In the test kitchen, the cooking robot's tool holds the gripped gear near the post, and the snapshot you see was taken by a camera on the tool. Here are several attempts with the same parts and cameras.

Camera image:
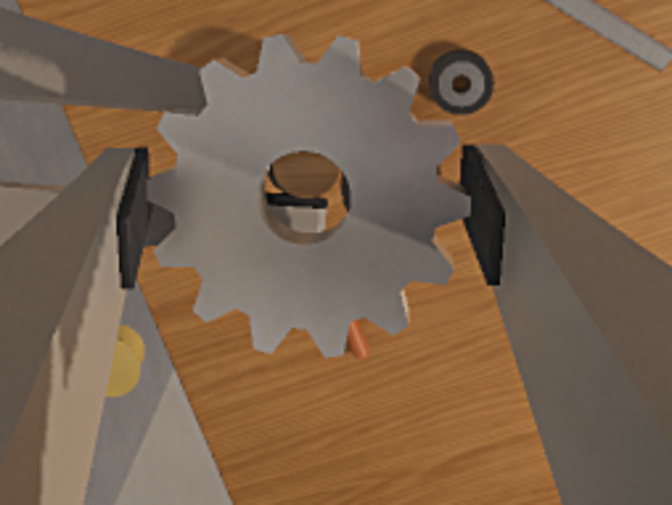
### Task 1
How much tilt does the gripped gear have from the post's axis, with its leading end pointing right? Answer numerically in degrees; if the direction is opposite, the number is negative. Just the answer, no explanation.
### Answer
+7.5

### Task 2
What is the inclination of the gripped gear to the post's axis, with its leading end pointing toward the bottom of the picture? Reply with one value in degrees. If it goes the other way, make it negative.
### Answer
-6.9
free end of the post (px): (306, 164)
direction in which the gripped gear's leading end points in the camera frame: [0.12, -0.09, 0.99]

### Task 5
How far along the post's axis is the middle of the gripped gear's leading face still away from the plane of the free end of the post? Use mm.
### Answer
Can't tell exactly when looking along the axis: about 4 to 24 mm. A look from the side would settle it.

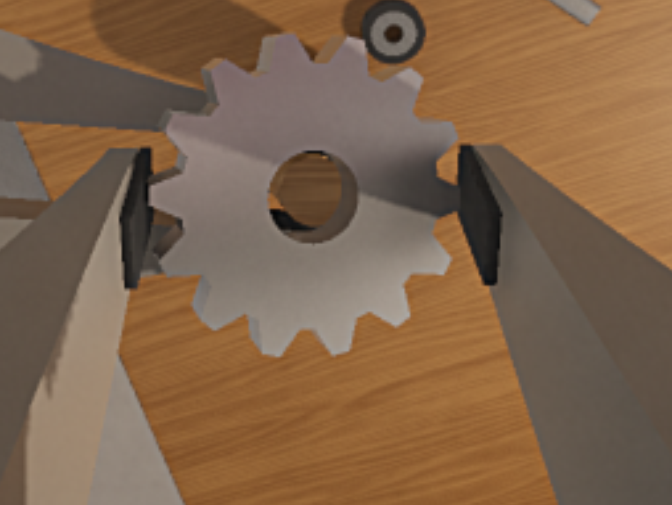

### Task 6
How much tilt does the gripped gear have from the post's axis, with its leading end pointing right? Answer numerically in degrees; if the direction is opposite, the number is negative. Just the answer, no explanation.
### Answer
-7.3

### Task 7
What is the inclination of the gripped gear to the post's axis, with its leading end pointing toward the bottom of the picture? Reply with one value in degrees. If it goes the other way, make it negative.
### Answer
-1.1
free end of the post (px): (314, 191)
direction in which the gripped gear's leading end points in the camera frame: [-0.24, -0.08, 0.97]

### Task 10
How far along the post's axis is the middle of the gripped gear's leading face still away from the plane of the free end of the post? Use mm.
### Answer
Can't tell exactly when looking along the axis: about 1 to 22 mm. A look from the side would settle it.

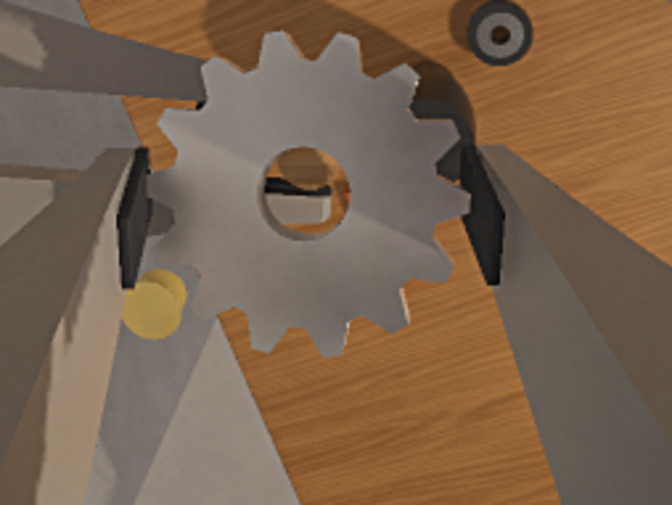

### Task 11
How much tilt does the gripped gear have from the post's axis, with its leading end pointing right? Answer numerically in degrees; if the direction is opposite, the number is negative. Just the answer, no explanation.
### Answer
+5.0

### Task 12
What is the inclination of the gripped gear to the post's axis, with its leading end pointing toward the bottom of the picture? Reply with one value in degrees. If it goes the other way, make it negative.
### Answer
+0.8
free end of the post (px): (309, 155)
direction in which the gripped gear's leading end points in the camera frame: [0.13, -0.02, 0.99]

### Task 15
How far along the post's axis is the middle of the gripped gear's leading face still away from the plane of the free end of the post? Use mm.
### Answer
Can't tell exactly when looking along the axis: about 7 to 28 mm. A look from the side would settle it.

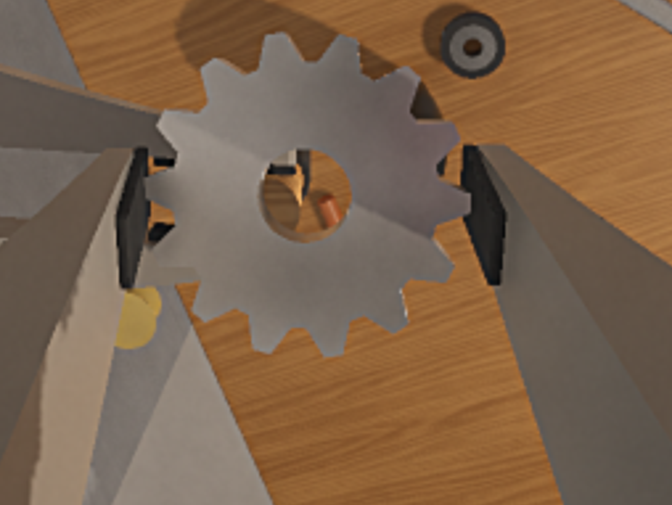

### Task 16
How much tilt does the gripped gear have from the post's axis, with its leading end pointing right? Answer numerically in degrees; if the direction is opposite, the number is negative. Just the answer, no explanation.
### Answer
+3.1

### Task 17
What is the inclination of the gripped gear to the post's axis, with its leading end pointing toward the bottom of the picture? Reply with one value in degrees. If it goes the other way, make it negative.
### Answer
-0.3
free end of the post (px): (266, 212)
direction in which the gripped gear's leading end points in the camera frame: [0.08, -0.05, 1.00]

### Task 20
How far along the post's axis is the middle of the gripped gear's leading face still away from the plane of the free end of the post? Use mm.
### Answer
Can't tell exactly when looking along the axis: about 6 to 27 mm. A look from the side would settle it.

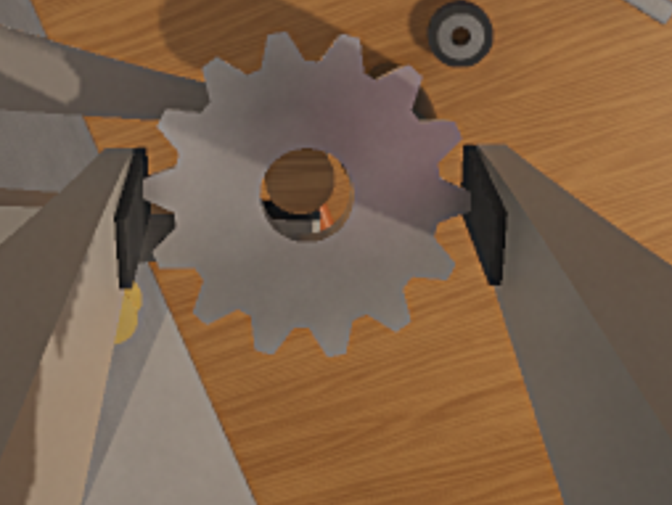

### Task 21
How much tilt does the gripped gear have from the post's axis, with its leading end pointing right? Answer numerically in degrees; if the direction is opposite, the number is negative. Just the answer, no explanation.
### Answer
0.0

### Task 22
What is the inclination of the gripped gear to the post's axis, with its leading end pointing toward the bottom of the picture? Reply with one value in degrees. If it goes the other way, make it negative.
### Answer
0.0
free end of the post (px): (300, 179)
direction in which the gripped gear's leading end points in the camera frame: [-0.01, -0.04, 1.00]

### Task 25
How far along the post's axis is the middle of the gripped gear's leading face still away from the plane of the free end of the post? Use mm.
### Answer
Can't tell exactly when looking along the axis: about 0 to 19 mm. A look from the side would settle it.

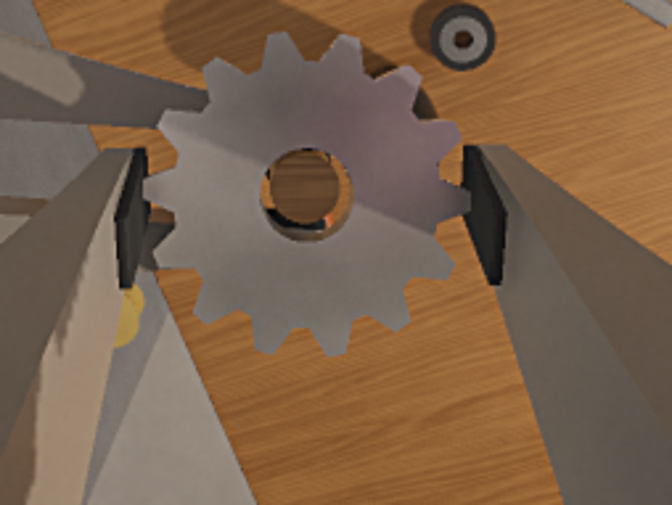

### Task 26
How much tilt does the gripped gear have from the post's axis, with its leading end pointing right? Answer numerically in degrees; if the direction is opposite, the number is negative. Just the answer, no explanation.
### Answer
0.0

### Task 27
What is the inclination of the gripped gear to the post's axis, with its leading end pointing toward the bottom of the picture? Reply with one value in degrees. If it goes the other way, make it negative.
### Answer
0.0
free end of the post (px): (304, 188)
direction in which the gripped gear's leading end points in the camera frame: [-0.01, -0.04, 1.00]

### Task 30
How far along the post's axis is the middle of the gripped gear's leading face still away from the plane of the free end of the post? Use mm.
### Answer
Can't tell exactly when looking along the axis: about 0 to 19 mm. A look from the side would settle it.

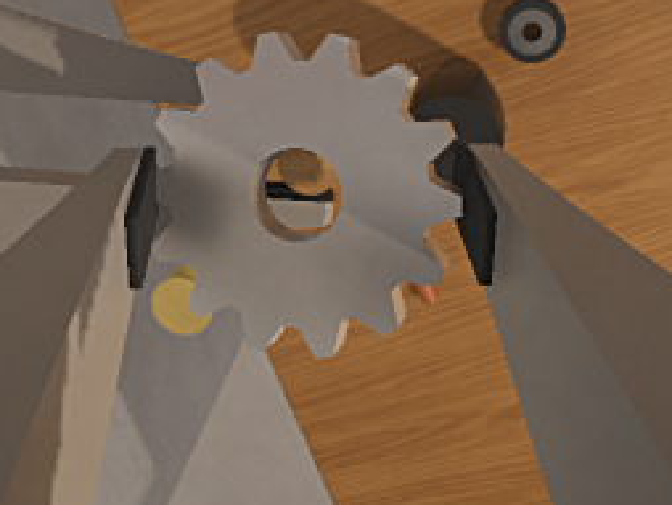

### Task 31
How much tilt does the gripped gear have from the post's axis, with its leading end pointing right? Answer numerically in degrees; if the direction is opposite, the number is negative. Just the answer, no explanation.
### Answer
+9.1

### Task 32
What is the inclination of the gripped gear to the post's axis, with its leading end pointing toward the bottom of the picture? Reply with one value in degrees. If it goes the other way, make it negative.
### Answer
+0.1
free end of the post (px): (310, 160)
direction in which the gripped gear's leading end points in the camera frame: [0.25, -0.04, 0.97]

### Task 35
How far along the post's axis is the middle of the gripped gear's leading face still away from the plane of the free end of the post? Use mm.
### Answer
Can't tell exactly when looking along the axis: about 6 to 27 mm. A look from the side would settle it.

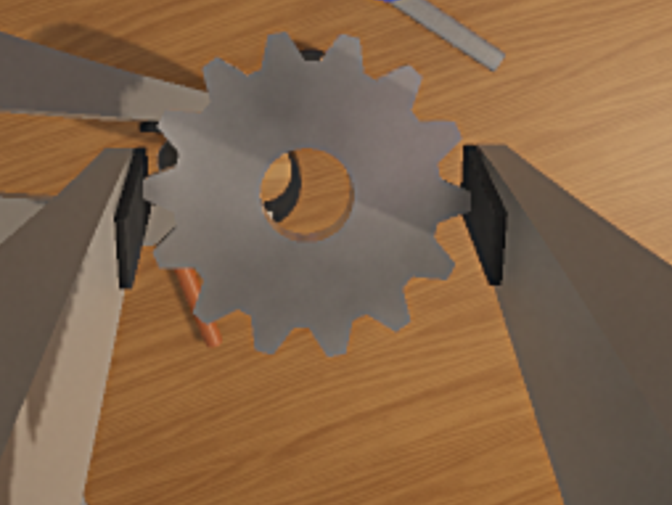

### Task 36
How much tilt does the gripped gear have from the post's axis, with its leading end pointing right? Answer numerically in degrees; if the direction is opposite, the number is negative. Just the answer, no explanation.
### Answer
+10.9

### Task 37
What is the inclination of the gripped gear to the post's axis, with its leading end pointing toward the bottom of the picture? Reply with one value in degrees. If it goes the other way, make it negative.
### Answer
-3.8
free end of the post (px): (260, 170)
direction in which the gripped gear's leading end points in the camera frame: [-0.01, -0.04, 1.00]

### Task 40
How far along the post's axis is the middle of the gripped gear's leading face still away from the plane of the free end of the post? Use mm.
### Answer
Can't tell exactly when looking along the axis: about 21 to 43 mm. A look from the side would settle it.
